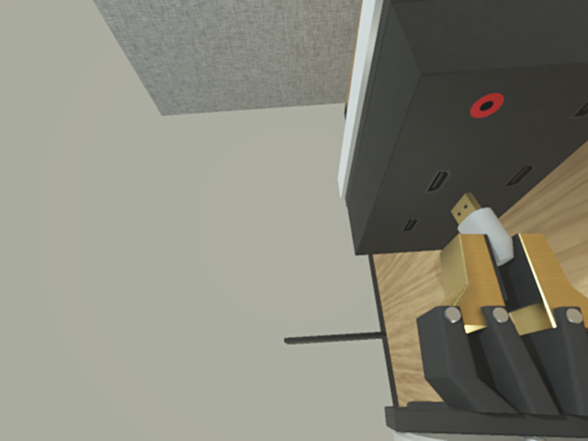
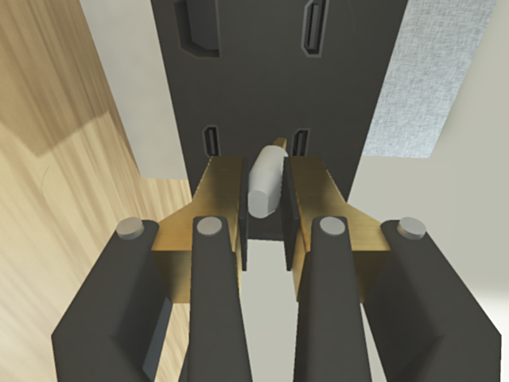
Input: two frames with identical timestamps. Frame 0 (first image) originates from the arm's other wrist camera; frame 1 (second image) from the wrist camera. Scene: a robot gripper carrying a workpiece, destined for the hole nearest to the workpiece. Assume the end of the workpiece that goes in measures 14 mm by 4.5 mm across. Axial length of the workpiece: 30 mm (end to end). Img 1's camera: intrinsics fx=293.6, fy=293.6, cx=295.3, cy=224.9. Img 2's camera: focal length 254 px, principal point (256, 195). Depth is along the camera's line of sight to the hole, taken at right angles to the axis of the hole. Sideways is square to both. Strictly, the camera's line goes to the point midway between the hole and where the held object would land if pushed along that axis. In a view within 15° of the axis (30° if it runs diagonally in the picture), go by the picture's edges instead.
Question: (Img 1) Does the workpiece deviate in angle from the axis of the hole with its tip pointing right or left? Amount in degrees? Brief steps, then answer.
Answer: Tip at (462, 201)
20 mm back along its center line: (487, 240)
If it were straight, that would be at (477, 242)
The difference has a component of 9.9 px right
At about 2.84 px/mm, that's 9.9 / 2.84 = 3.5 mm
Its back end leans asin(3.5 / 20) = 10° that way, so its tip points left
So: 10° left
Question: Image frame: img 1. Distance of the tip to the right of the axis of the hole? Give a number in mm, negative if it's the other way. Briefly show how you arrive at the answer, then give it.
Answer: Tip at (462, 201), hole at (438, 181)
Gap along the axis ≈ 10.0 mm
Pushed straight in, it lands at (454, 183)
Its miss has a component of 15.3 px right
Scale that way ≈ 2.49 px/mm
Offset = 15.3 / 2.49 = 6.1 mm
So: +6.1
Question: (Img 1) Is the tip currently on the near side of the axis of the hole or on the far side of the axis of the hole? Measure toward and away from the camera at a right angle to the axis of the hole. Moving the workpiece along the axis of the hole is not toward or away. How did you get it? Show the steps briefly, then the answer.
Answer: Img 1: tip at (462, 201), hole at (438, 181)
Img 2: tip at (279, 154), hole at (299, 146)
Let g be the gap along the axis, d the offset away from img 1's camera, and s the offset to the right in img 1
s ≈ 6.1 mm
In img 1 it looks 11.6 mm out along the axis: 0.86 g + 0.52 d - 0.01 s = 11.6
In img 2 it looks 1.7 mm out along the axis: 0.48 g - 0.82 d + 0.3 s = 1.7
Solving: g = 9.9 mm, d = 6.0 mm
So: far side
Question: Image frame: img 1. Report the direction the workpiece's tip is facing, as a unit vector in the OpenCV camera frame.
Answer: [-0.26, -0.84, 0.47]
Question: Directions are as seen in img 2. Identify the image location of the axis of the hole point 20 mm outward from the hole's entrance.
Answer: (302, 174)
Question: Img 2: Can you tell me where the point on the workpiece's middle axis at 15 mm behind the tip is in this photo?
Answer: (269, 176)
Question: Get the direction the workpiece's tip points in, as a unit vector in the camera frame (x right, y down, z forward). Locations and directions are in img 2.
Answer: [0.28, -0.61, 0.74]
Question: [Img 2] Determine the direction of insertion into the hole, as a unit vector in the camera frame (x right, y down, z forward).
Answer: [0.08, -0.63, 0.77]
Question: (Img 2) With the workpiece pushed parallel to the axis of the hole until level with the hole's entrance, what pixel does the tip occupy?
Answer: (279, 141)
